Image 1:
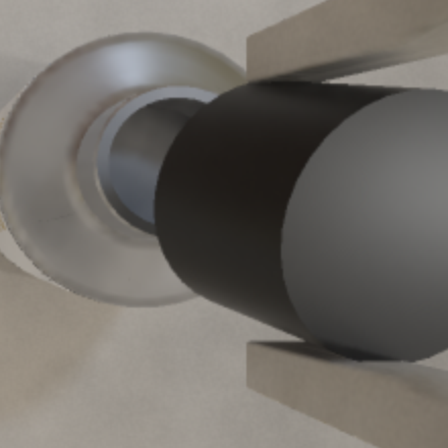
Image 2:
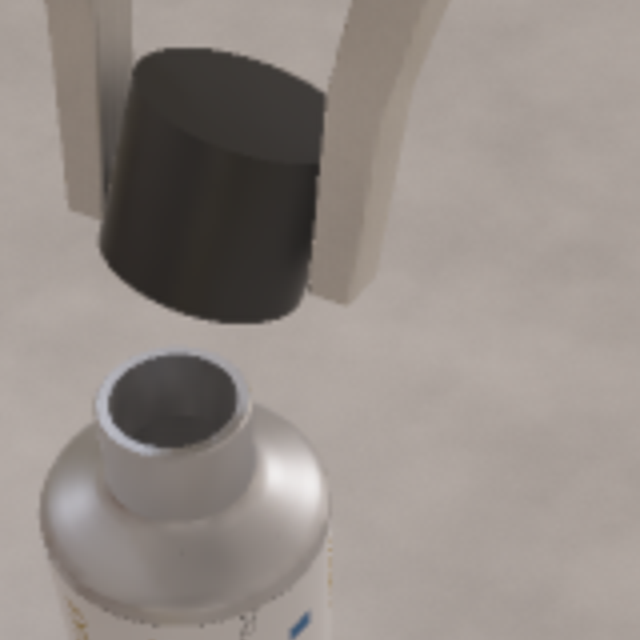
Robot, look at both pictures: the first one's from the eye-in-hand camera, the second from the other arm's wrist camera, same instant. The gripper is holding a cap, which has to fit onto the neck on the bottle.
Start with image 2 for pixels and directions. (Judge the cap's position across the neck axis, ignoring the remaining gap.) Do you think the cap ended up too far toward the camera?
Yes
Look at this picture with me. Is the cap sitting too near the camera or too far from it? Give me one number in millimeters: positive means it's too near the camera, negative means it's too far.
+1.2 mm
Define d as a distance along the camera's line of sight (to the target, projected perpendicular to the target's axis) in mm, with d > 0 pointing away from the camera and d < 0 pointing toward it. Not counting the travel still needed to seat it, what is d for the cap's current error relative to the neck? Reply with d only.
-1.2
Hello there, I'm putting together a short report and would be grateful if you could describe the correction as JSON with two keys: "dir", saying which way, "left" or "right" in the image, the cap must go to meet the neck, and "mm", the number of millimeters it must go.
{"dir": "left", "mm": 7.2}
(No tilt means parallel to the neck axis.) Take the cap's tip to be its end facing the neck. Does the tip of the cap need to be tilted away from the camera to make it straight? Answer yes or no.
yes
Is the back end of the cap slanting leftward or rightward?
It slants rightward.
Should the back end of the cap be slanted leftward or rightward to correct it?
It should be slanted leftward.
